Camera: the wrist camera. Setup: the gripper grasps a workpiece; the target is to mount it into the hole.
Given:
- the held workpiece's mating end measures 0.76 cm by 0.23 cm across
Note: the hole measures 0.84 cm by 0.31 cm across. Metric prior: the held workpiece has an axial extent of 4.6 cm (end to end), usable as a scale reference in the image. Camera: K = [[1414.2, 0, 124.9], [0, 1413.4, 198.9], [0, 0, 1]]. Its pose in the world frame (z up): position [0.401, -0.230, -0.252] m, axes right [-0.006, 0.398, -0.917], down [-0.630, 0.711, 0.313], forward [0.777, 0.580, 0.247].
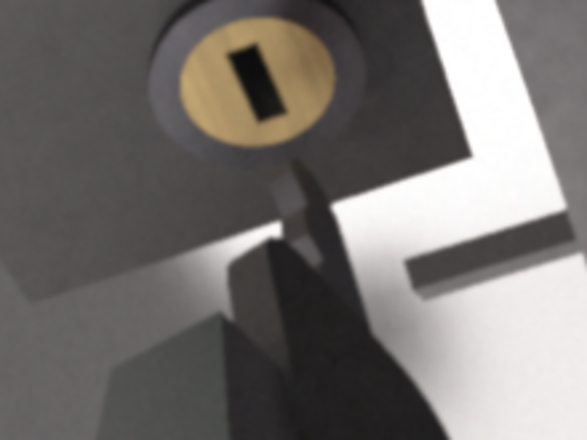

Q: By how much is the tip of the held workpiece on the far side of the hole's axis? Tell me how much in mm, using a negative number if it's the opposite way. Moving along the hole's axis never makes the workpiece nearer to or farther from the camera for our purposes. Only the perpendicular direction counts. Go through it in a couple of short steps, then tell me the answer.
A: Tip at [296, 174], hole at [257, 83]
Gap along the axis ≈ 8.4 mm
Pushed straight in, it lands at [286, 116]
Its miss has a component of 37.3 px to the far side
Scale that way ≈ 9.09 px/mm
Offset = 37.3 / 9.09 = 4.1 mm
So: 4.1

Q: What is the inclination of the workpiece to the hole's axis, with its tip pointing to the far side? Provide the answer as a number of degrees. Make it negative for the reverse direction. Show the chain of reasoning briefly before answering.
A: If it were straight, the workpiece would be seen about 39° from end-on
It's seen about 34° from end-on
Its tail end leans 39 - 34 = 5° to the near side, so its tip points to the far side
So: 5

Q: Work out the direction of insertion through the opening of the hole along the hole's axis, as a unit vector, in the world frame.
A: [1.00, 0.00, 0.00]

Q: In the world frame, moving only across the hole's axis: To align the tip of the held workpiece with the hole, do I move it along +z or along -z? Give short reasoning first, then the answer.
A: Move right ≈ -2.2 mm, along [0.00, 0.22, -0.98]
Move to the far side ≈ -4.1 mm, along [0.00, 0.98, 0.22]
z: -2.2 × -0.98 + -4.1 × 0.22 = 1.3 mm
So: +z

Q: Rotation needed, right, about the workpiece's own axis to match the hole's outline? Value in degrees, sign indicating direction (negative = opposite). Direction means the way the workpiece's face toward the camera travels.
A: 15

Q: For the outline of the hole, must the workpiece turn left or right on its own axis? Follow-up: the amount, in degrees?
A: Right, 15 degrees

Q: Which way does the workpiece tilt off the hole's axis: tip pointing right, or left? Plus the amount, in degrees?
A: Left, 3 degrees

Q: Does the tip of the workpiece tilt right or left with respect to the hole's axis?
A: Left

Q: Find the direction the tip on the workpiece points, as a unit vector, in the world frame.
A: [1.00, 0.07, 0.07]

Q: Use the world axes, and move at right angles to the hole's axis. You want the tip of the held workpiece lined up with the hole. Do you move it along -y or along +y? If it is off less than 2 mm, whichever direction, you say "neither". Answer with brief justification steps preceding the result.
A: Move right ≈ -2.2 mm, along [0.00, 0.22, -0.98]
Move to the far side ≈ -4.1 mm, along [0.00, 0.98, 0.22]
y: -2.2 × 0.22 + -4.1 × 0.98 = -4.5 mm
So: -y

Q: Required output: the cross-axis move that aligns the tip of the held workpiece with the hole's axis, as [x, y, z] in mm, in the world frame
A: [0.0, -4.5, 1.2]
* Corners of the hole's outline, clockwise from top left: [224, 53], [257, 41], [289, 113], [257, 124]
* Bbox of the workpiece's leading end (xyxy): [277, 158, 314, 189]
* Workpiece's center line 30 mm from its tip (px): [360, 412]
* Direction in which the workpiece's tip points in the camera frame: [-0.05, -0.56, 0.83]
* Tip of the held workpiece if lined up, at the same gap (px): [265, 140]
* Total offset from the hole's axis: 4.6 mm
